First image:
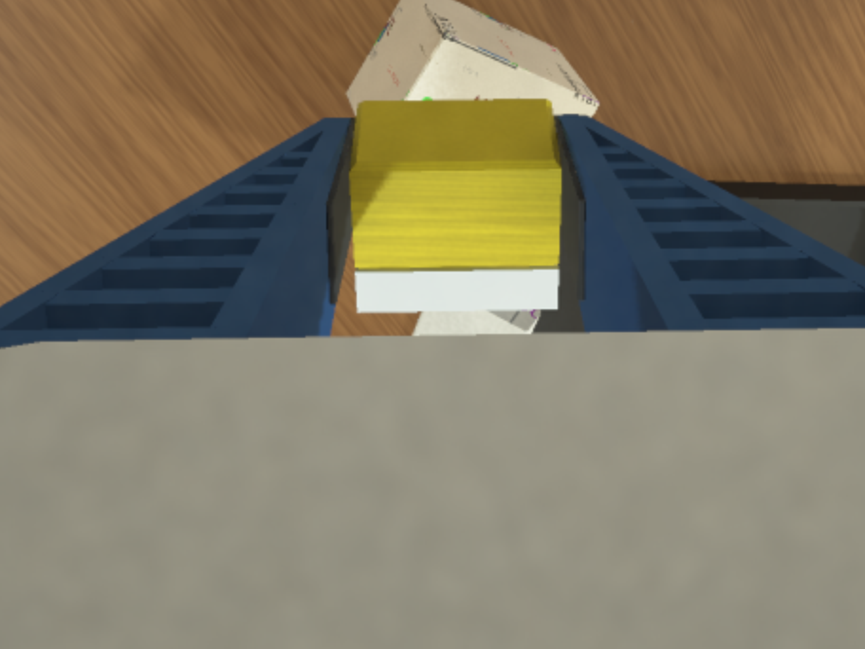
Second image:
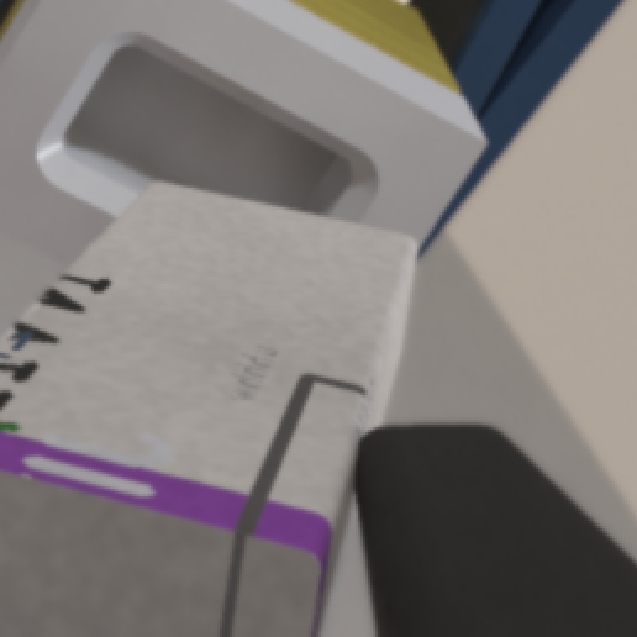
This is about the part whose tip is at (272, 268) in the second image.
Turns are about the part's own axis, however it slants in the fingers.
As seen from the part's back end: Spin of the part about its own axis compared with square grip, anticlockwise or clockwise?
clockwise

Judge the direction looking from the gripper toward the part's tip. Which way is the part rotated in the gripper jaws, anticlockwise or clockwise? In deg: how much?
10° clockwise
